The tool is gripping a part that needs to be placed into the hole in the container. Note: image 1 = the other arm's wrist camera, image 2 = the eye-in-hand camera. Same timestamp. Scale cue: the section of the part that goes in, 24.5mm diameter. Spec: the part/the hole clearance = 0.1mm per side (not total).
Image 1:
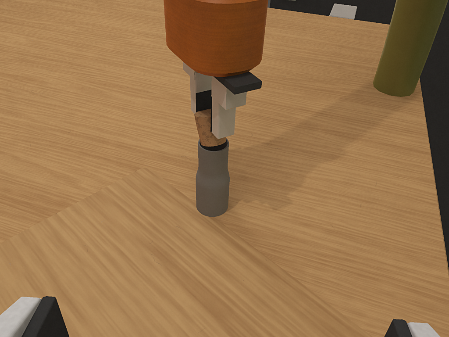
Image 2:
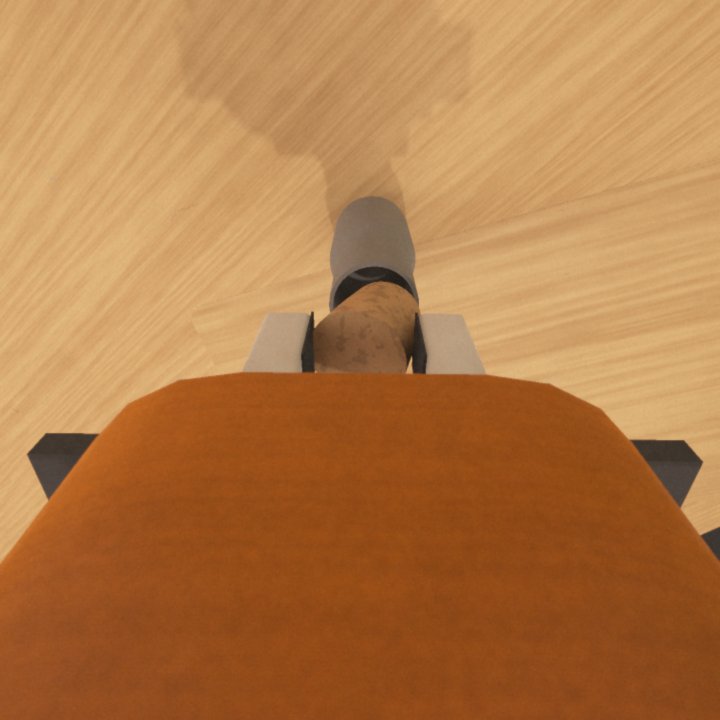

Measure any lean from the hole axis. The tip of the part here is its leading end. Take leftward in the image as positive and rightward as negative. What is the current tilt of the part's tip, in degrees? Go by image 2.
-18°
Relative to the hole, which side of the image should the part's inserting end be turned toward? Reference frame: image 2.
Left
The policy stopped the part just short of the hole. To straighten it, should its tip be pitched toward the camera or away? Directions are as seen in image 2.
Its tip should be pitched toward the camera.
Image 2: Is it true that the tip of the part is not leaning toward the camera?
Yes
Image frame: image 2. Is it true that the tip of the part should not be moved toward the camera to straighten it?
No
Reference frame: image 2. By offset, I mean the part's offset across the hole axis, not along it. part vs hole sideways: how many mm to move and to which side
3.1 mm, left
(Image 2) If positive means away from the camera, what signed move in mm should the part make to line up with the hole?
-2.2 mm
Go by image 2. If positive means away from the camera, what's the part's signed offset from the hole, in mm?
+2.2 mm
